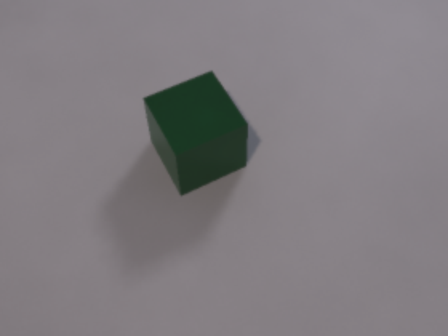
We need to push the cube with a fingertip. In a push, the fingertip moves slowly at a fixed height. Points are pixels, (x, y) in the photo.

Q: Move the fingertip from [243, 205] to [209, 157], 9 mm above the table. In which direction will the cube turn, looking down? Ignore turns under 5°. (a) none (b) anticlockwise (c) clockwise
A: a
